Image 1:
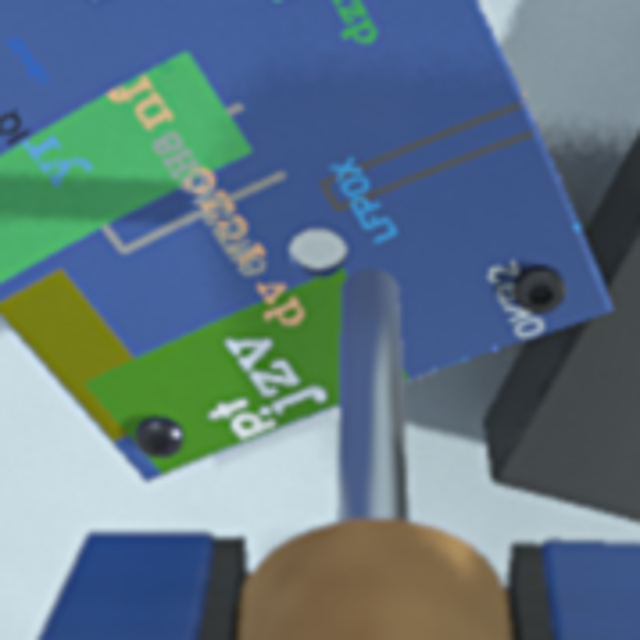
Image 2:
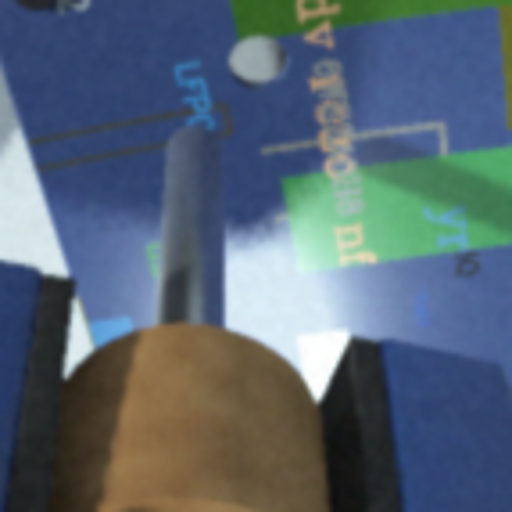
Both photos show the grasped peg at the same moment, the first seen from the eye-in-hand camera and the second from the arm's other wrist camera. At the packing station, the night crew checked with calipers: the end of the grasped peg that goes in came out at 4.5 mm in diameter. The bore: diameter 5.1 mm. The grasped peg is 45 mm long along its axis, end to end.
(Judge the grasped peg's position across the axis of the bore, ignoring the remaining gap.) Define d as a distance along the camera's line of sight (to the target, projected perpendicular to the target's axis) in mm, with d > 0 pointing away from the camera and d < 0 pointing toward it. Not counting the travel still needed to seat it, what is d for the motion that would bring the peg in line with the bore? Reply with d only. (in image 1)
3.7
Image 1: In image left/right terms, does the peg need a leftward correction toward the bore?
Yes
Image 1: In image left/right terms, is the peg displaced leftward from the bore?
No
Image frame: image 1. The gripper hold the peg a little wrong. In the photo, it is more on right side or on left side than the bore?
Right side
